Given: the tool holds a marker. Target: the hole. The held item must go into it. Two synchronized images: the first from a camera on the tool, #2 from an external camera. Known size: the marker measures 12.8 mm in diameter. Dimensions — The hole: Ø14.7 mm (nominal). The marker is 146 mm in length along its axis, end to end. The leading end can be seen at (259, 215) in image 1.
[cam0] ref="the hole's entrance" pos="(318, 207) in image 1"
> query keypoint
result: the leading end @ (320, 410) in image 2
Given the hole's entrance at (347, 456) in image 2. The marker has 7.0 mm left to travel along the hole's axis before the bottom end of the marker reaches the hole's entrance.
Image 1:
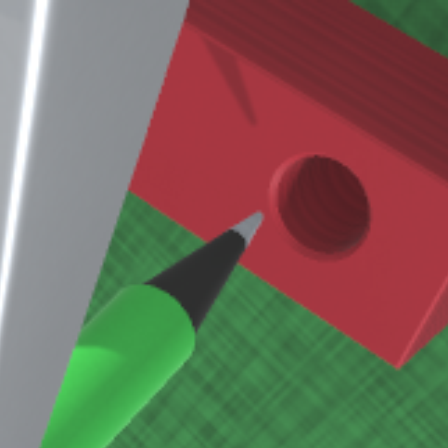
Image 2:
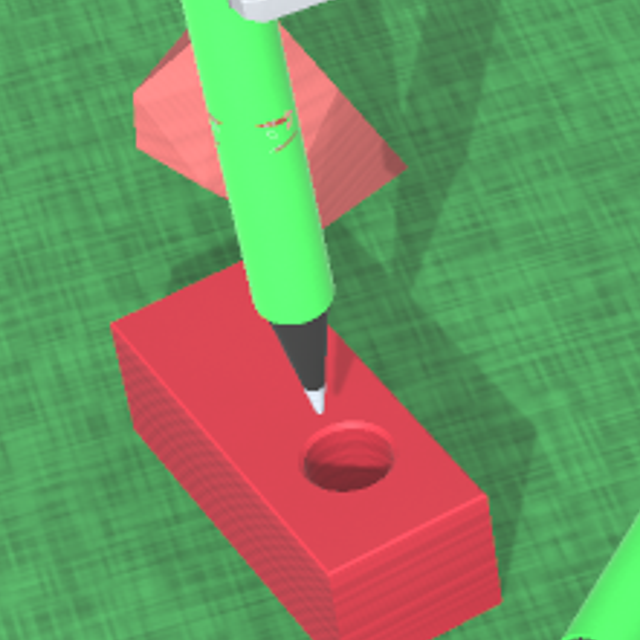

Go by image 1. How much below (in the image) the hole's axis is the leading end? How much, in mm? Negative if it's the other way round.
-4.2

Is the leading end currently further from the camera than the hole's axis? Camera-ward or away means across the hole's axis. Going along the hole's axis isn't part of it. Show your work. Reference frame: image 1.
Image 1: leading end at (259, 215), hole at (318, 207)
Image 2: leading end at (320, 410), hole at (347, 456)
Let g be the gap along the axis, d the offset away from image 1's camera, and s the offset downward in image 1
s ≈ -4.2 mm
In image 1 it looks 6.8 mm out along the axis: 0.62 g + 0.78 d + 0.01 s = 6.8
In image 2 it looks -3.1 mm across the axis (right is positive): -1.0 d - 0.03 s = -3.1
Solving: g = 7.0 mm, d = 3.2 mm
Answer: Yes

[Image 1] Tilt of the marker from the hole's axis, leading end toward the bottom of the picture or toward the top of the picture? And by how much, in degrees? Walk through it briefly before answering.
Leading end at (259, 215)
50 mm back along its center line: (63, 418)
If it were straight, that would be at (40, 380)
The difference has a component of 44.0 px toward the bottom of the picture
At about 7.94 px/mm, that's 44.0 / 7.94 = 5.5 mm
Its rear end leans asin(5.5 / 50) = 6° that way, so its leading end points toward the top of the picture
Answer: Up, 6°
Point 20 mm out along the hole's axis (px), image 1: (240, 268)
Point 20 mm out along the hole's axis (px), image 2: (332, 366)
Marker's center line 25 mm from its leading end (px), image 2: (297, 308)
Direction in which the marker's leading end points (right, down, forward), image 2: [0.08, 0.57, 0.82]
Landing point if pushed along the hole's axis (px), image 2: (325, 441)
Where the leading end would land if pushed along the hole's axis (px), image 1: (286, 195)
